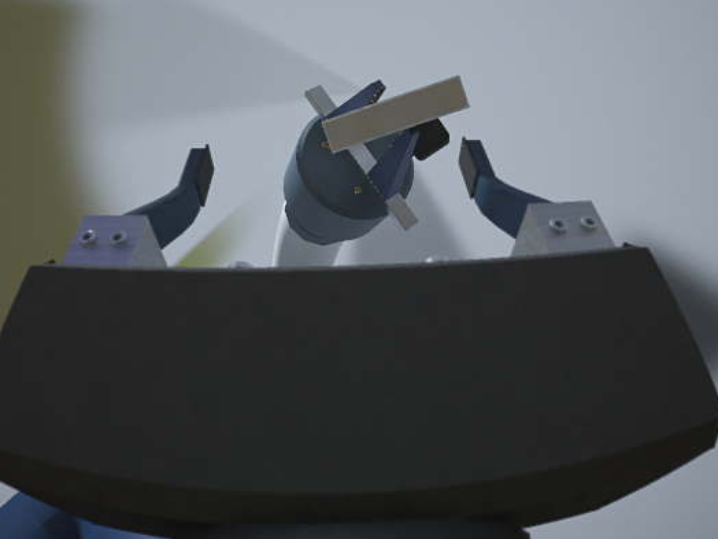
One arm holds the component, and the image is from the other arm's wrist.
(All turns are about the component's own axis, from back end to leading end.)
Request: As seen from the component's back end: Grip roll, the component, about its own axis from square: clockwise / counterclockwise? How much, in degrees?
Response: Counterclockwise, 18.2 deg
